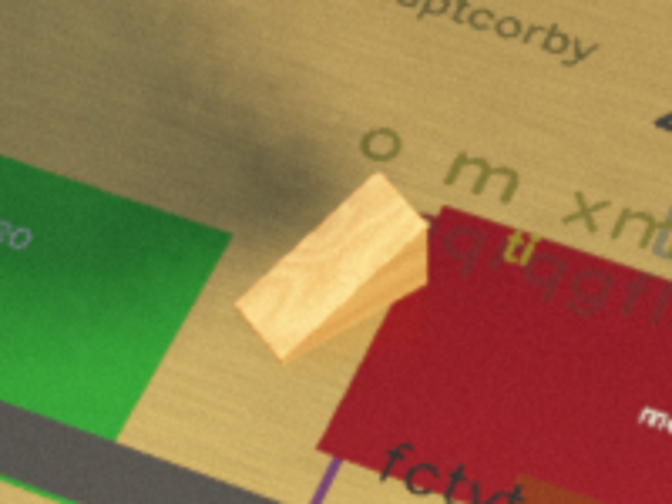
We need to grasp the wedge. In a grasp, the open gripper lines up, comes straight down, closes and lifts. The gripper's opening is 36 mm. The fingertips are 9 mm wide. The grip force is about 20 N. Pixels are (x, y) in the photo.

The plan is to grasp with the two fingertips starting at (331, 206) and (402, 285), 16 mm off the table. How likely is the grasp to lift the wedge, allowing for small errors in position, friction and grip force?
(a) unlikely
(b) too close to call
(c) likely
c
